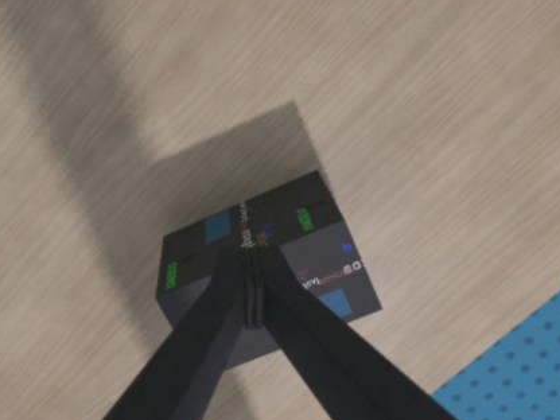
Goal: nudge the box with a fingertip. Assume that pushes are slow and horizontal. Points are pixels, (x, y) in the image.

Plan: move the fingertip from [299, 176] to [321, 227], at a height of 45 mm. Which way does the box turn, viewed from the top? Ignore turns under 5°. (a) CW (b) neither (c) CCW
a
